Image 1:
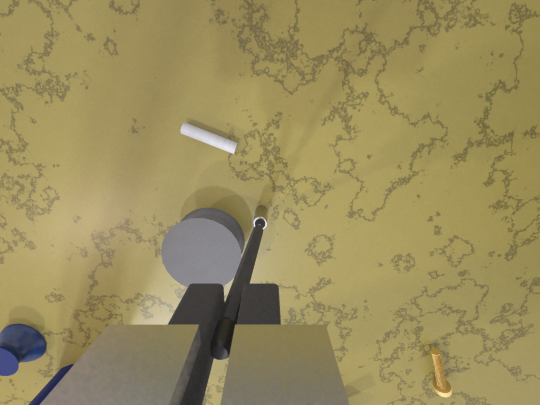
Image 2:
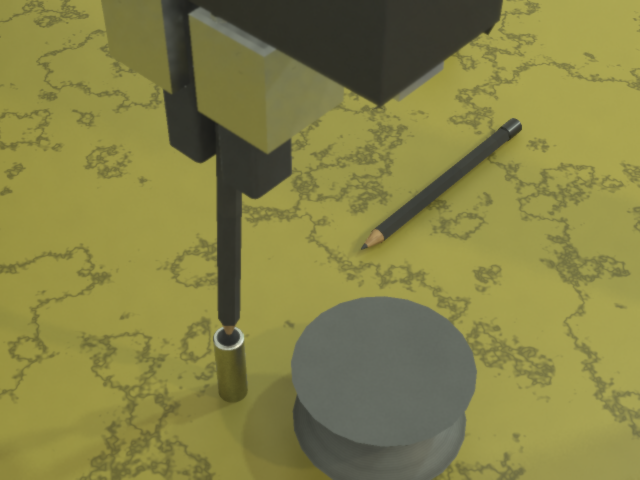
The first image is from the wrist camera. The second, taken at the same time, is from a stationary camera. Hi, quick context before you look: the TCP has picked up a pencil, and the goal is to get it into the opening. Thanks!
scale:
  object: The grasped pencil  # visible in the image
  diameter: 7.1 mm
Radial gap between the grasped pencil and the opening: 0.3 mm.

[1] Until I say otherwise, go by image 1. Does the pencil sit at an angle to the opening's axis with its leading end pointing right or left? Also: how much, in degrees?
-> Right, 4 deg

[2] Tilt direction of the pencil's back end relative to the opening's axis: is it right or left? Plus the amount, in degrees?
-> Left, 4 deg

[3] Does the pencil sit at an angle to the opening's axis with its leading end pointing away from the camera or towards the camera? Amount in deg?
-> Towards, 1 deg

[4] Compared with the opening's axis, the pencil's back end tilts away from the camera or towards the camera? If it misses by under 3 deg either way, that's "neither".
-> neither

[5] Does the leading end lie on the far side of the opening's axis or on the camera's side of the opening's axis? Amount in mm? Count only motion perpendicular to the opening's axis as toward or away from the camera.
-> 0 mm

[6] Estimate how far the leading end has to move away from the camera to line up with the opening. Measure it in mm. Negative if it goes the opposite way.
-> 0

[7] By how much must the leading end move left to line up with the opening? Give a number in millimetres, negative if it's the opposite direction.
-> 0
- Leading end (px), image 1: x=260, y=224
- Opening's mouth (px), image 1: x=260, y=223
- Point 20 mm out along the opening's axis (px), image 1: x=258, y=234
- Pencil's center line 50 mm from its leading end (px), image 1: x=248, y=259
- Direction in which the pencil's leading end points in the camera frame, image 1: [0.07, -0.27, 0.96]
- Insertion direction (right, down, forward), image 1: [0.00, -0.26, 0.96]
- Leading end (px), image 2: x=228, y=336
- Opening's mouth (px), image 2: x=228, y=336
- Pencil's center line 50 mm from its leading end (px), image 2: x=229, y=235
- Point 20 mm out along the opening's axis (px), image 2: x=224, y=297
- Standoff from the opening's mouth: 0 mm
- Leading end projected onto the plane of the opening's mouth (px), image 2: x=228, y=336
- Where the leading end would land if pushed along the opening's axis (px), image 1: x=260, y=223

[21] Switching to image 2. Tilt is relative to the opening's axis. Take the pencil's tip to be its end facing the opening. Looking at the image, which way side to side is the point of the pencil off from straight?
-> Left

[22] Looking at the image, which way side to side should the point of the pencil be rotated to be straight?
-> Right
